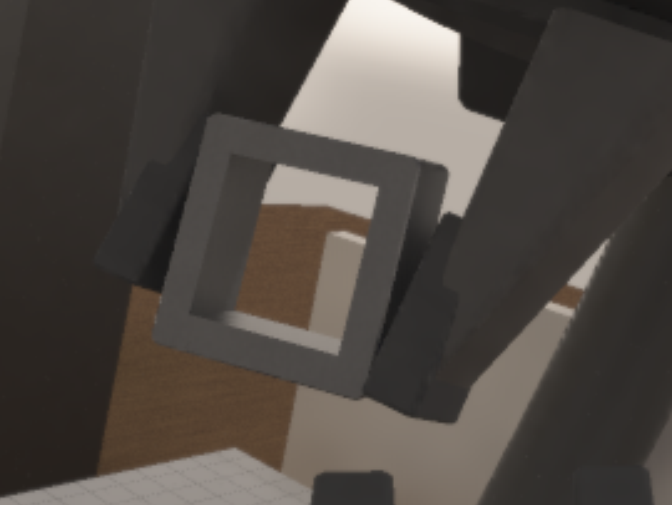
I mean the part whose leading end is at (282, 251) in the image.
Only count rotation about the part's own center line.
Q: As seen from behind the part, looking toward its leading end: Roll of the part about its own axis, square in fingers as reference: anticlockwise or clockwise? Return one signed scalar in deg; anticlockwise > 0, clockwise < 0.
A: -9
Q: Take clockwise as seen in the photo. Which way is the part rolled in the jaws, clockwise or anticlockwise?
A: anticlockwise
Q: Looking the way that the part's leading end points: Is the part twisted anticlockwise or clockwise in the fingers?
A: clockwise
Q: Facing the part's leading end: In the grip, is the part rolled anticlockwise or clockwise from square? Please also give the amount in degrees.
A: anticlockwise, 9°
